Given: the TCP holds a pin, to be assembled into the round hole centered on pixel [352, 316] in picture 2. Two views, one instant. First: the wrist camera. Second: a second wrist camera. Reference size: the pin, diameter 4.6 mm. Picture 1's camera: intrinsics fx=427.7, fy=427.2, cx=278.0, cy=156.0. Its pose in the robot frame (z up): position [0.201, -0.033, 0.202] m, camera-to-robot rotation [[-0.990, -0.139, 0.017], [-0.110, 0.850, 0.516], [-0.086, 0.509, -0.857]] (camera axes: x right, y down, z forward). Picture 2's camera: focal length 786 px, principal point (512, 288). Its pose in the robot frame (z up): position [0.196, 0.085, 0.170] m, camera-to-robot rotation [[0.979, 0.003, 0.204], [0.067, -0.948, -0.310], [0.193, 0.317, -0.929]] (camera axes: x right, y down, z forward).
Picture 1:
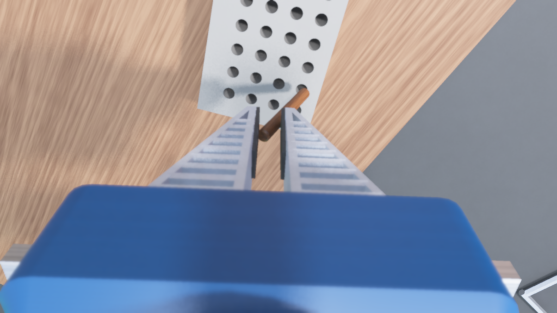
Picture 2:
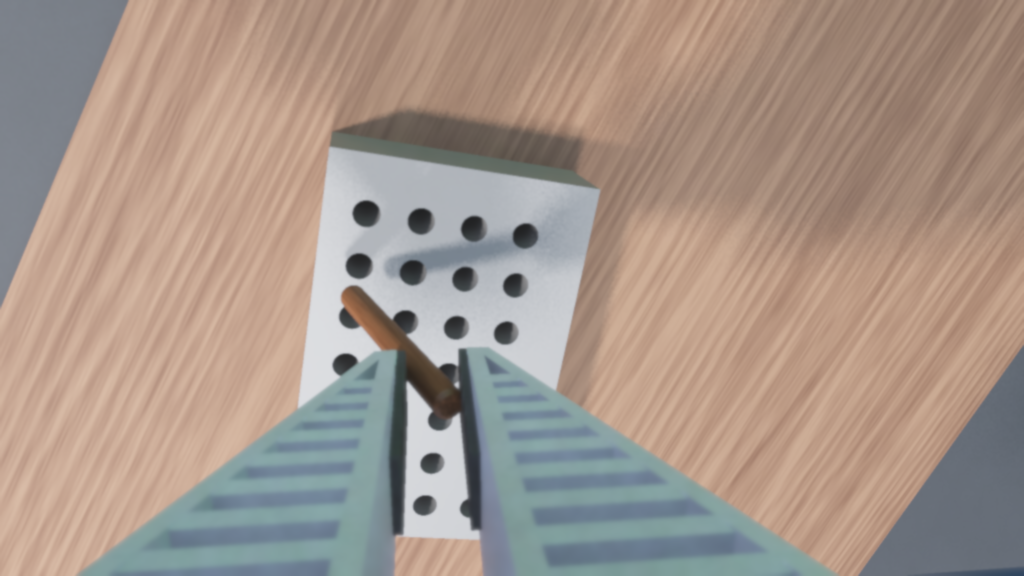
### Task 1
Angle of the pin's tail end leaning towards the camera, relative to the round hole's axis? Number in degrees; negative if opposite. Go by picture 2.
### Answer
-0.8
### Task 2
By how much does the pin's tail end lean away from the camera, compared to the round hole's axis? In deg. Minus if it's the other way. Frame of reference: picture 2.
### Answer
0.8
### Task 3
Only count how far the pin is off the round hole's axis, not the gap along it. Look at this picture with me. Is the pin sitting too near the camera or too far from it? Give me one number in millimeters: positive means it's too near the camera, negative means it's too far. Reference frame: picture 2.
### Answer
+7.8 mm
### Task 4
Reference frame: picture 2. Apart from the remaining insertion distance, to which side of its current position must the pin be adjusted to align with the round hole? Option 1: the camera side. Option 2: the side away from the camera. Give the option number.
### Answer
2
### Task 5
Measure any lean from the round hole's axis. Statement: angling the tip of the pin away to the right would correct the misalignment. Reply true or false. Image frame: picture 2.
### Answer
true
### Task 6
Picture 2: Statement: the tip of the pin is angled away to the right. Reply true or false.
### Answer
false
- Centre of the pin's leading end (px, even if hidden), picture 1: (304, 92)
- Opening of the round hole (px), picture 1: (307, 67)
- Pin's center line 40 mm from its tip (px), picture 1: (269, 129)
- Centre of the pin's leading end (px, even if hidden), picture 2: (351, 295)
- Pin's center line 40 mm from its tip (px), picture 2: (433, 387)
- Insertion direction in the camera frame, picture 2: [-0.19, -0.32, 0.93]
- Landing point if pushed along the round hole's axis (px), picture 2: (351, 279)
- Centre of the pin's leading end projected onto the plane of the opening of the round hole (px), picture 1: (305, 84)
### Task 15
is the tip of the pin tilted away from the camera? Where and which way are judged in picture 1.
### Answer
yes
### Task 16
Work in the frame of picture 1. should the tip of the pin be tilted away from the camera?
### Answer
no
